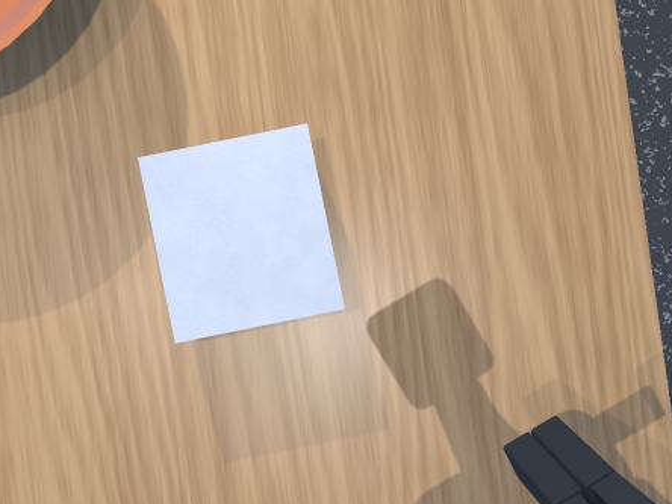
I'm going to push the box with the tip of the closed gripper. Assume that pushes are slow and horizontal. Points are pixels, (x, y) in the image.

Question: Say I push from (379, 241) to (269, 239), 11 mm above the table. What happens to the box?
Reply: It slides along with almost no turn.

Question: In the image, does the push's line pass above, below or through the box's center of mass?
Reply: Through it
